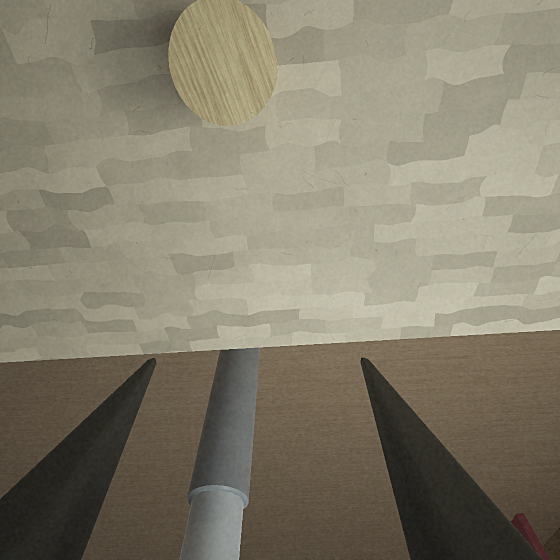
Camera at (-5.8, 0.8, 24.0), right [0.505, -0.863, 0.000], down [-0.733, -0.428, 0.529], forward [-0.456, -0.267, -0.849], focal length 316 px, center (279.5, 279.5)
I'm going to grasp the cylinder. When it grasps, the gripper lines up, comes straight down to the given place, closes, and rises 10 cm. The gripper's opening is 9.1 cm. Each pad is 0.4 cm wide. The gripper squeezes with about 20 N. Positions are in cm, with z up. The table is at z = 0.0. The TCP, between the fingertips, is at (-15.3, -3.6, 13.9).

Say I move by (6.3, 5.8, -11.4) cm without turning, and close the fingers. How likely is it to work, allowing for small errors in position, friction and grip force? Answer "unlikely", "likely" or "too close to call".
unlikely

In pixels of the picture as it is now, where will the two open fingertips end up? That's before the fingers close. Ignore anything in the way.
(159, 124) and (308, 124)
